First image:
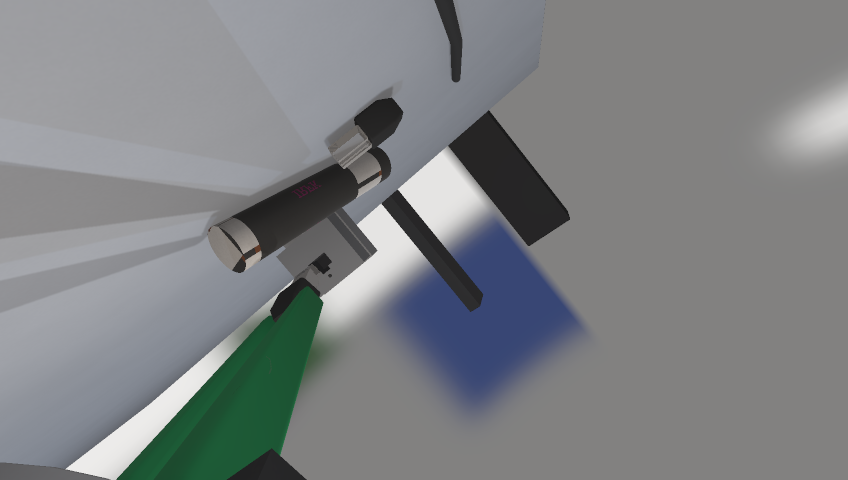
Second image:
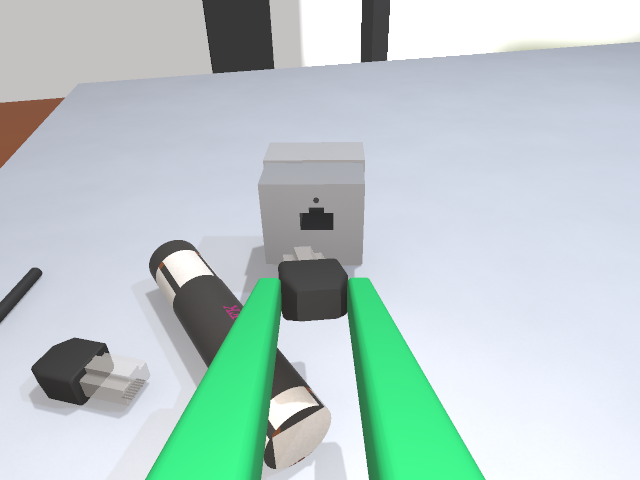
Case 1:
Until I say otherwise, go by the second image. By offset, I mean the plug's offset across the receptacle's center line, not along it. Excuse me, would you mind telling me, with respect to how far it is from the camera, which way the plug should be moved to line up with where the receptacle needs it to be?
Farther from the camera
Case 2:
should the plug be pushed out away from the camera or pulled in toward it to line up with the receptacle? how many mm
pushed out away from the camera, 1.3 mm
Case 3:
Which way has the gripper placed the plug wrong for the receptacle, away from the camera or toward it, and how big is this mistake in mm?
Toward the camera, 1.3 mm.
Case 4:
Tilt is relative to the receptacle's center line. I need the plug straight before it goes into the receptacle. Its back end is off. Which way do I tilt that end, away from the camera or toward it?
Away from the camera.
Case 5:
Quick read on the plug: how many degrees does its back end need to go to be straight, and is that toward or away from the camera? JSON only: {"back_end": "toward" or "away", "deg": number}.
{"back_end": "away", "deg": 19.1}
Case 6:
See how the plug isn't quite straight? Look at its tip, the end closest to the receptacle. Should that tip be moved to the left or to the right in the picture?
Right
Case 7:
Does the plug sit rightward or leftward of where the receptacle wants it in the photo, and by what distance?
Leftward, 3.3 mm
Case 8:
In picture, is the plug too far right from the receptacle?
No
